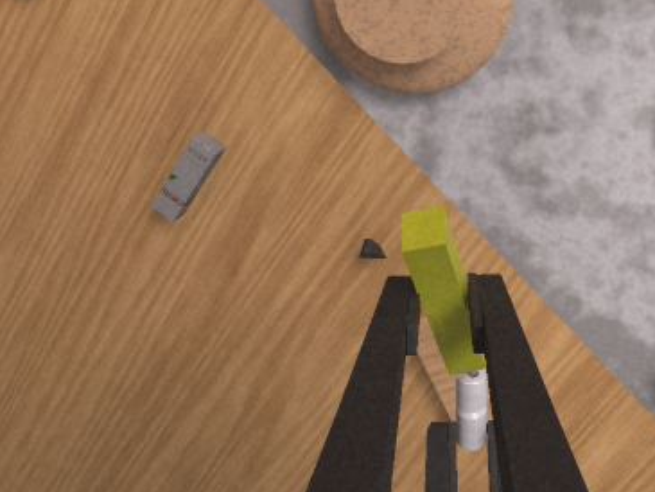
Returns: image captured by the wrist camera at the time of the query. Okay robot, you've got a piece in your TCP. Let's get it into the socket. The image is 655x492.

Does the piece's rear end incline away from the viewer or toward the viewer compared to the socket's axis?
toward
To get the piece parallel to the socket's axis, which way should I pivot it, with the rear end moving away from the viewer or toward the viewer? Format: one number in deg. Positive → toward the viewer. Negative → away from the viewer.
-21
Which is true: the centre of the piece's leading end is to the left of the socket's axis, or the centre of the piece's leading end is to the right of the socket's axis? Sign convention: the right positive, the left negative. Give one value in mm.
0.2
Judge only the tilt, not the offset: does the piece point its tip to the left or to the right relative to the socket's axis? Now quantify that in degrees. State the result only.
right, 11 degrees
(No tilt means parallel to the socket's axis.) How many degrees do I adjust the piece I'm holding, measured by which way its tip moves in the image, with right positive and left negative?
-11°
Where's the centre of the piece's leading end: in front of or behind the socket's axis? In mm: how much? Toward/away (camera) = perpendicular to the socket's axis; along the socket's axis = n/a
in front, 4.8 mm
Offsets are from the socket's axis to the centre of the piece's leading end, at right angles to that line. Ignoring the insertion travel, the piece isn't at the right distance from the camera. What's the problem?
It's too close to the camera.
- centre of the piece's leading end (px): (472, 370)
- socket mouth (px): (471, 371)
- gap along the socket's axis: 4.6 mm
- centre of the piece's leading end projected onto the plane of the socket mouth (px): (472, 384)
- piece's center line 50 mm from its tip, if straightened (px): (472, 198)
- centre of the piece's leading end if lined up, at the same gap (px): (471, 357)
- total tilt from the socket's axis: 23 degrees
